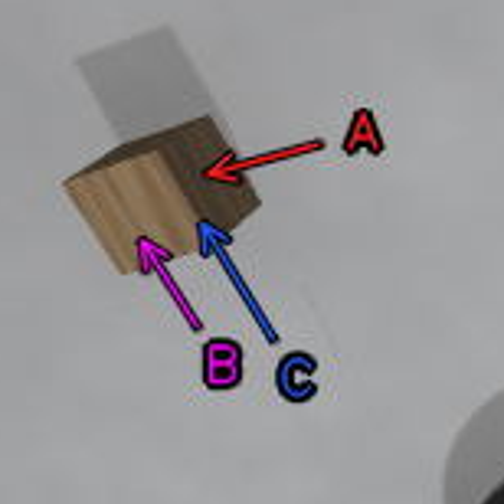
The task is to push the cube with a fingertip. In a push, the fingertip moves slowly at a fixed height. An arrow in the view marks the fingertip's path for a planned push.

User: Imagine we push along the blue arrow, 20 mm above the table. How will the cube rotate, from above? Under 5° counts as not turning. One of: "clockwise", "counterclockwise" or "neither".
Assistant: counterclockwise
